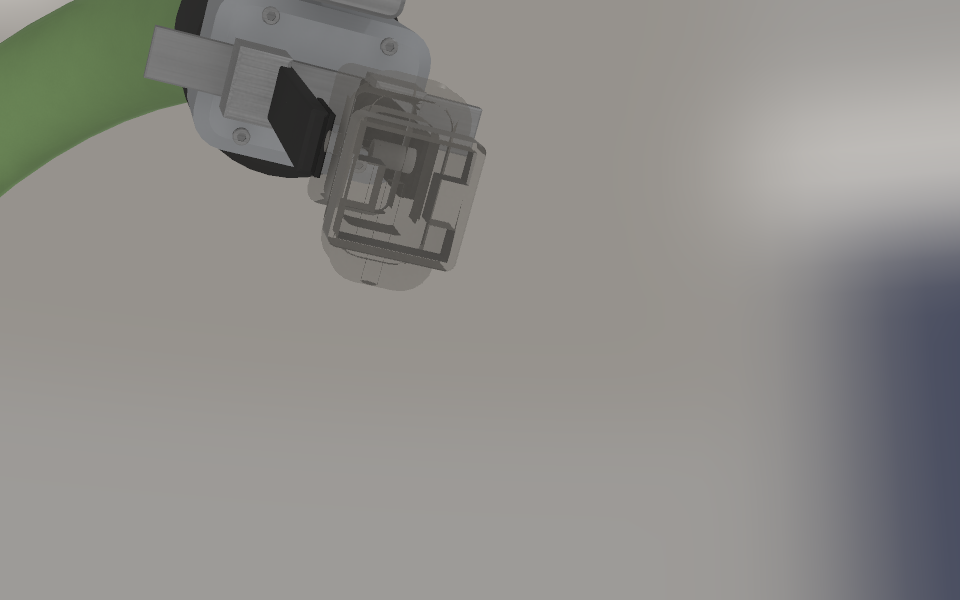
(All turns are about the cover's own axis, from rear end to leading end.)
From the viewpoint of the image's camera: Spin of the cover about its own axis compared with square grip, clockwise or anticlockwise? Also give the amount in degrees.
0°

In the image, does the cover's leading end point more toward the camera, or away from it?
Toward
